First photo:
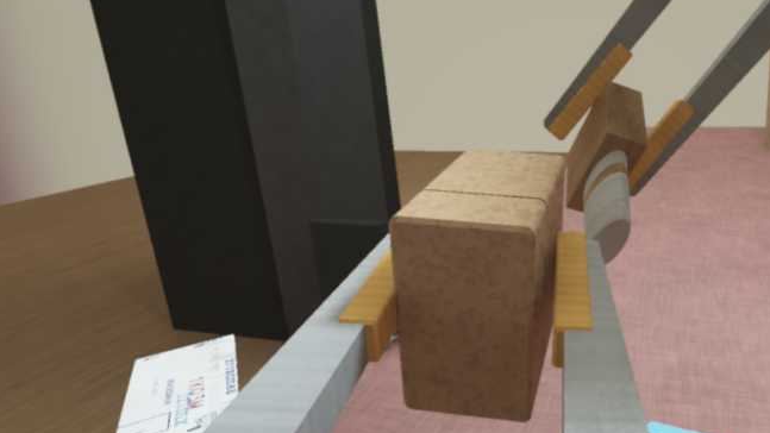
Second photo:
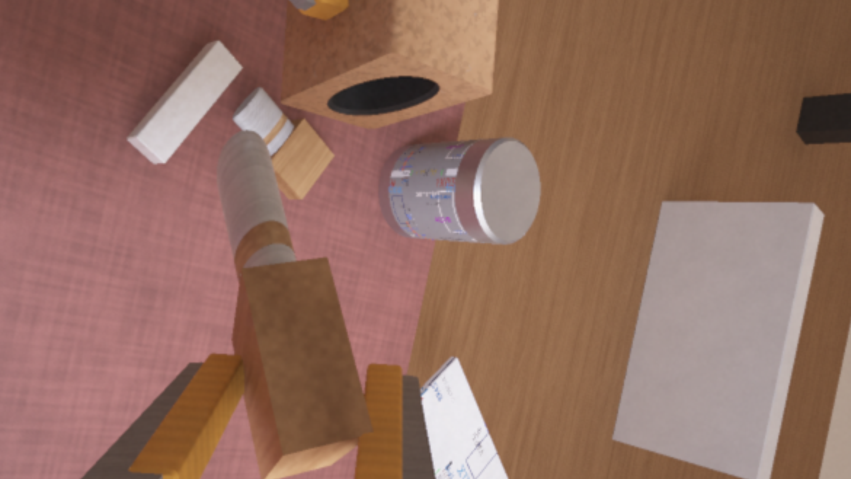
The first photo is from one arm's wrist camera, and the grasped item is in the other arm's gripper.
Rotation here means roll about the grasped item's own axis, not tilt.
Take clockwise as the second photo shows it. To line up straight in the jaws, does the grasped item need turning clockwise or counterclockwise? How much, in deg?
counterclockwise, 14 degrees
